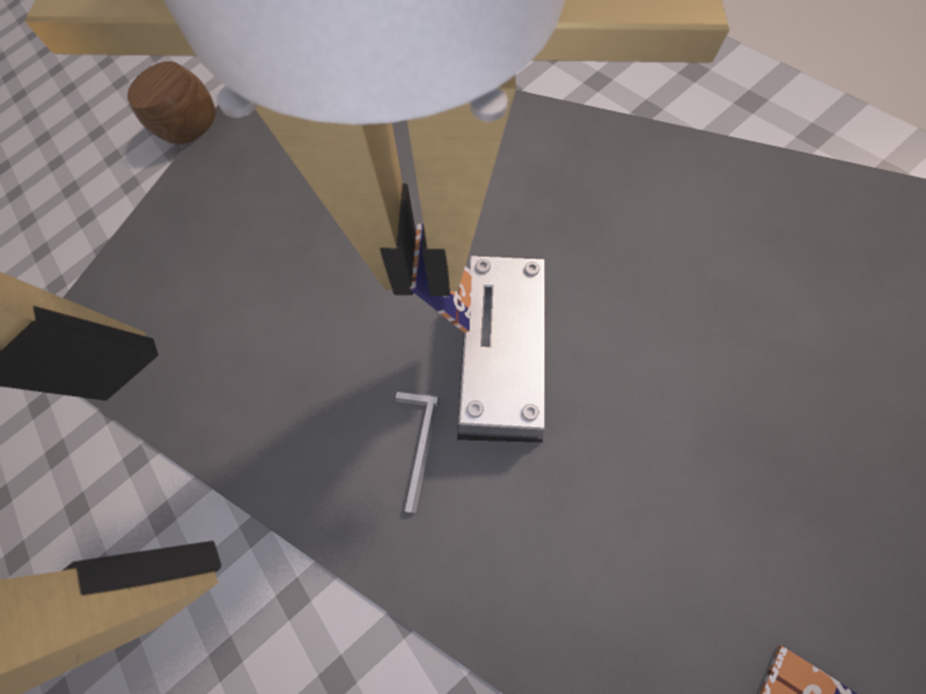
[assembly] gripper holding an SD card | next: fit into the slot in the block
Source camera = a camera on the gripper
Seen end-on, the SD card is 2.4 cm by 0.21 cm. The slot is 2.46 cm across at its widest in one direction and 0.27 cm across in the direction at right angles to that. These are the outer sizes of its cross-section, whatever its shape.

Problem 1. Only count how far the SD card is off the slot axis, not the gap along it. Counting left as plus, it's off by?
7.0 mm

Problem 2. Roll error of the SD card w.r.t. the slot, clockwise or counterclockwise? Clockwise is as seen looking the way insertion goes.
counterclockwise

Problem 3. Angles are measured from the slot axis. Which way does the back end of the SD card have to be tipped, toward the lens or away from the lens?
Toward the lens

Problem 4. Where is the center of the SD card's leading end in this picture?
(468, 302)

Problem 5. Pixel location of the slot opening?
(487, 315)

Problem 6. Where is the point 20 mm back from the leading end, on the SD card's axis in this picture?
(437, 274)

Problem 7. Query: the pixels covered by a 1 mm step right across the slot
2.7

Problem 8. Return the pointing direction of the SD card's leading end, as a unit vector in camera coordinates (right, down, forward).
[0.51, 0.37, 0.78]

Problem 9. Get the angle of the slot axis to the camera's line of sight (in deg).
25

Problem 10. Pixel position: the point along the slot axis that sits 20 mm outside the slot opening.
(489, 290)

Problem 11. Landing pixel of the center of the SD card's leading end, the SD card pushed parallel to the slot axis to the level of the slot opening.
(468, 313)

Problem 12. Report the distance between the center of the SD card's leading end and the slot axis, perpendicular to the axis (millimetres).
7.0
